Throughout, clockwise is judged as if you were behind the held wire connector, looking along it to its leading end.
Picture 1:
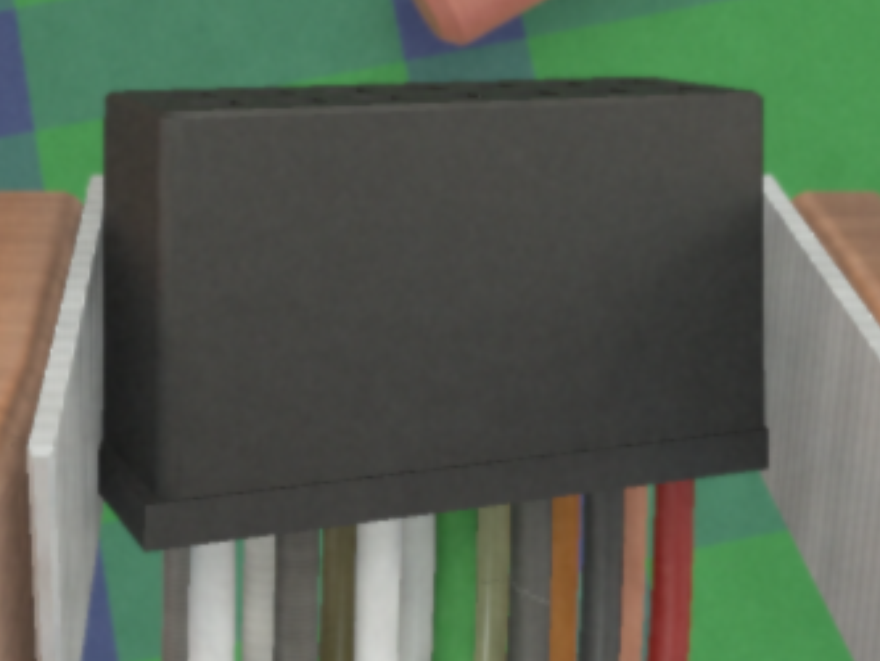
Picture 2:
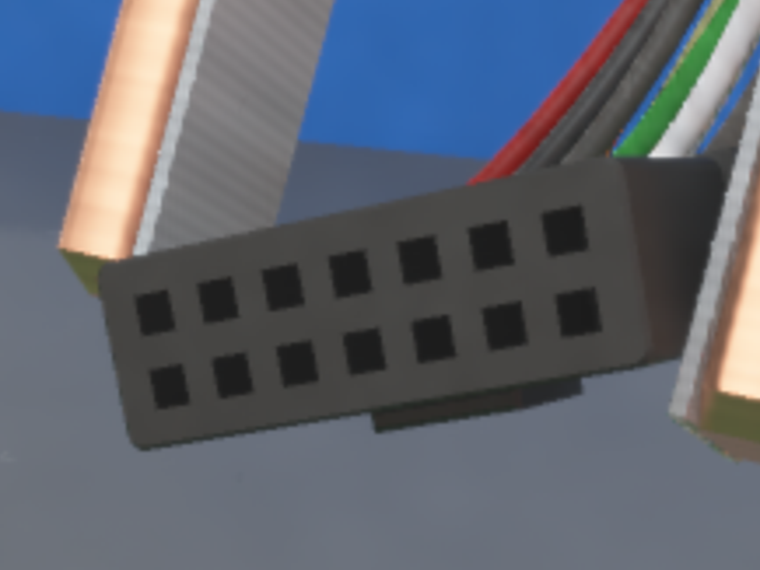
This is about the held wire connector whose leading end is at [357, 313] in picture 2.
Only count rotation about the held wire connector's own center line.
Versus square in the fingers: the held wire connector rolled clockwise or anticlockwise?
clockwise
